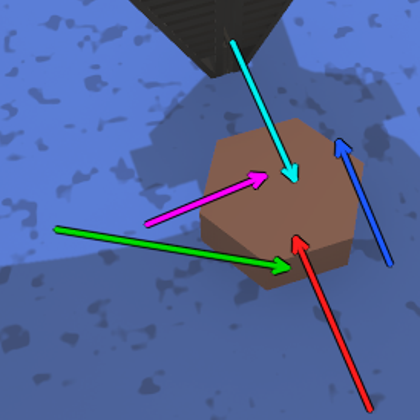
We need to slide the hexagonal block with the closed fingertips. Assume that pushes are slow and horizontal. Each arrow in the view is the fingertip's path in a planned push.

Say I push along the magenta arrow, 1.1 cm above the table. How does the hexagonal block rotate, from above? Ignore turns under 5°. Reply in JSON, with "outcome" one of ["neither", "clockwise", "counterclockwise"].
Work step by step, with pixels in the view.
The push goes from [147, 224] to [264, 175].
In the view, it goes mostly right.
The center of mass is at [281, 202]. Projected to the push's height, it's at [282, 196].
The push's line passes above the center of mass.
Pushing right, above the center of mass, turns it clockwise.
Answer: {"outcome": "clockwise"}
